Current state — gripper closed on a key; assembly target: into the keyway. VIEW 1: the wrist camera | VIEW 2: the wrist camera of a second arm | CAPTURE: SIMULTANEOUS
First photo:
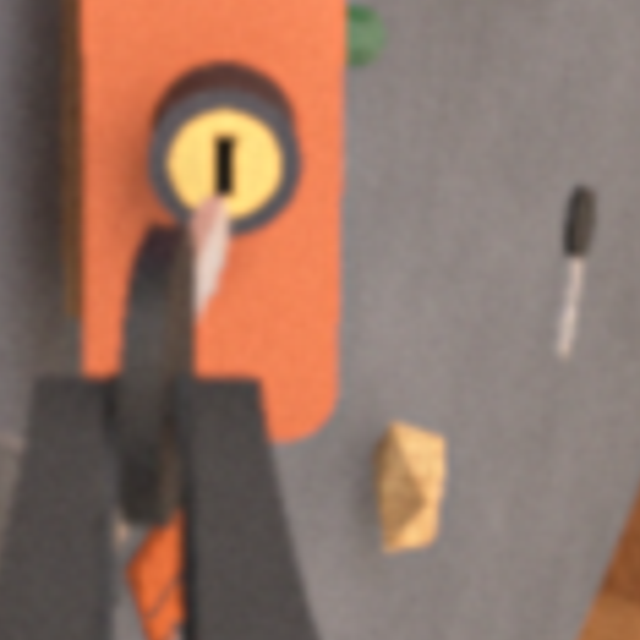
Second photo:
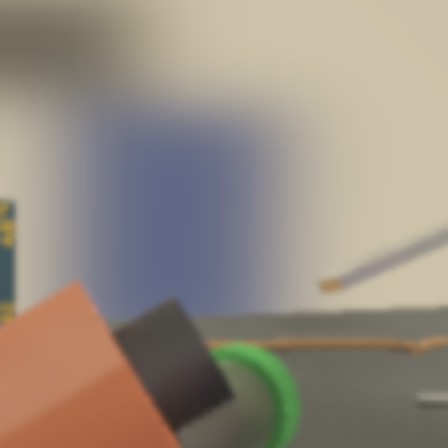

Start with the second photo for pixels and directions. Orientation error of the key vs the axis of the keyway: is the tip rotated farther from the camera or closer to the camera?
Farther

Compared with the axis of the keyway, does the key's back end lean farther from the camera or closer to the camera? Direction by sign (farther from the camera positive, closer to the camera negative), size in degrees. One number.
-5.7

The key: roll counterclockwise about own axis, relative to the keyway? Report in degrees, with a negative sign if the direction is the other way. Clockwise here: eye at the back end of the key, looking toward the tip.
0.0

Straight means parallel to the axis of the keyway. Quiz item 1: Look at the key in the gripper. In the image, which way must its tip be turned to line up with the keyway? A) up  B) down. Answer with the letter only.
B

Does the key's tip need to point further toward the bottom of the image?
Yes

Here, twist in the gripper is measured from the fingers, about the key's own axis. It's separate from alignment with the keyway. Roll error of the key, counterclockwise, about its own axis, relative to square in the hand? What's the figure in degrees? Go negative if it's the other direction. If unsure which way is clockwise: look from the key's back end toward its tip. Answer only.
-0.7

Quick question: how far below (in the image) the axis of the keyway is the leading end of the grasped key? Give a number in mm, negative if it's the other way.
1.5

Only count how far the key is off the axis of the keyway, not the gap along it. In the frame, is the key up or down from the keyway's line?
It's down from the line in the frame.
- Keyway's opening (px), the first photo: [224, 164]
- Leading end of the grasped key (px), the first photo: [216, 225]
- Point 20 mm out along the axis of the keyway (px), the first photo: [226, 227]
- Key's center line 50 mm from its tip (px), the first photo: [151, 393]
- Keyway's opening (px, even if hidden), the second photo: [204, 346]
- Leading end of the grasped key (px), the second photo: [320, 286]
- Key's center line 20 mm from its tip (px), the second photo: [425, 241]
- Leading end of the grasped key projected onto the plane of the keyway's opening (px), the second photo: [208, 354]
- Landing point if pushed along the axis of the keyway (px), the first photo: [215, 155]

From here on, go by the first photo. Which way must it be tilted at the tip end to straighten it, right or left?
left
